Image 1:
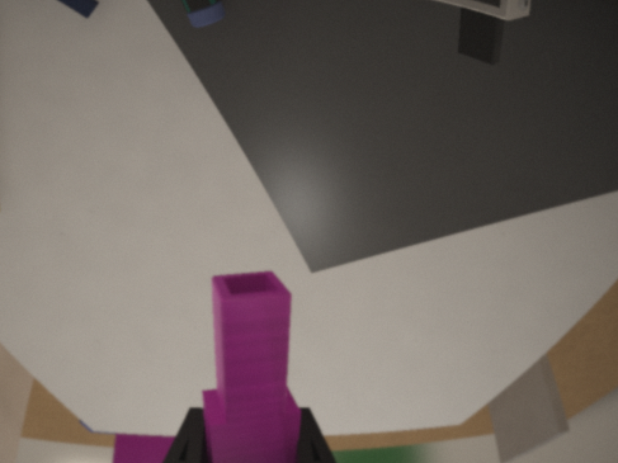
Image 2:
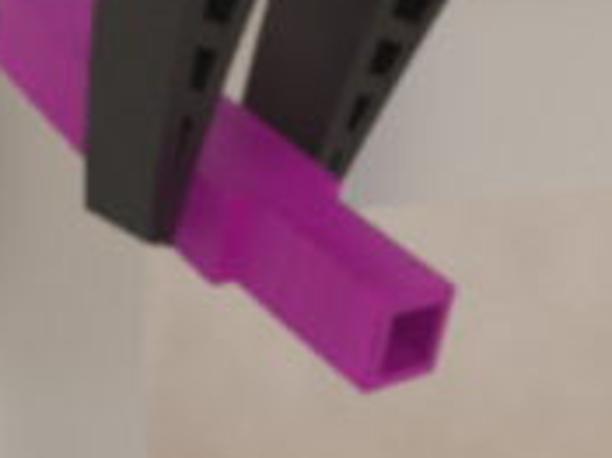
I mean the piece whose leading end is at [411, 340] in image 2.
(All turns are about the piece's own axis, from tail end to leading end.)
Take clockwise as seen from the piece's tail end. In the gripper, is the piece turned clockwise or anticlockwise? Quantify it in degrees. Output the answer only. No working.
Clockwise, 13°
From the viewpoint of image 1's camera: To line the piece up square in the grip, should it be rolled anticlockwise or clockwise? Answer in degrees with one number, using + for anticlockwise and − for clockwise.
-13
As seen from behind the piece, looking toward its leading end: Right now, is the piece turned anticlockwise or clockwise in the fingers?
Clockwise
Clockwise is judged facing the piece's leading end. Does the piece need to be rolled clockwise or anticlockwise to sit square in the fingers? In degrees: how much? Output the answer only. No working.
Clockwise, 13°
